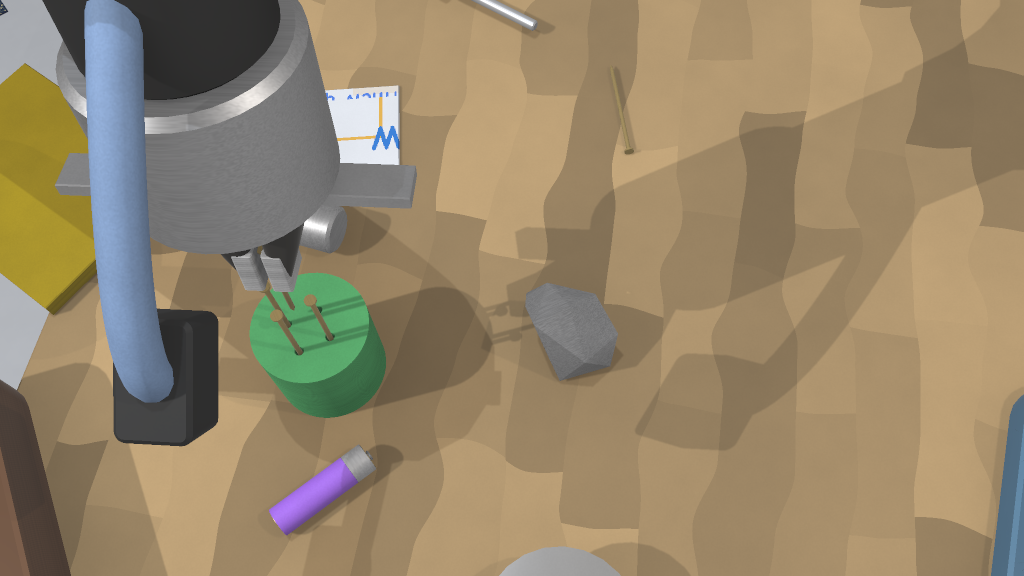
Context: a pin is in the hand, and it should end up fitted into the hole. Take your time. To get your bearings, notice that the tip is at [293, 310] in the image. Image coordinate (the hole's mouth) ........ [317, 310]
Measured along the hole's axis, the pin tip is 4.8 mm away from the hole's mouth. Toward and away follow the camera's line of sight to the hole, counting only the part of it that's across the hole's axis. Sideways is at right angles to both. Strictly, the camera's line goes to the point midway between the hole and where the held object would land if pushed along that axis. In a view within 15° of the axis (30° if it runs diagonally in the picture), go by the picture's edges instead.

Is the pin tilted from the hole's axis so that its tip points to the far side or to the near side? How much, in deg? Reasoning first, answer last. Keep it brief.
Tip at [293, 310]
50 mm back along its center line: [268, 259]
If it were straight, that would be at [263, 259]
The difference has a component of 2.1 px to the near side
At about 2.15 px/mm, that's 2.1 / 2.15 = 1.0 mm
Its back end leans asin(1.0 / 50) = 1° that way, so its tip points to the far side
So: Far side, 1°
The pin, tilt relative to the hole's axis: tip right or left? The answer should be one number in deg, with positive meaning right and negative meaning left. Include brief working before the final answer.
Tip at [293, 310]
50 mm back along its center line: [268, 259]
If it were straight, that would be at [263, 259]
The difference has a component of 3.8 px right
At about 2.55 px/mm, that's 3.8 / 2.55 = 1.5 mm
Its back end leans asin(1.5 / 50) = 2° that way, so its tip points left
So: -2
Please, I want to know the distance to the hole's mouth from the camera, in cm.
43.9 cm
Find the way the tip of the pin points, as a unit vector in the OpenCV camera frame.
[0.00, 0.43, 0.90]
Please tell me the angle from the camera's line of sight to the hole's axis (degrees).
28°
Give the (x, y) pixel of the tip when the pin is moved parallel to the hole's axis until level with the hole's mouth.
[296, 314]
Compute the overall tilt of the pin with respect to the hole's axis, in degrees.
2°
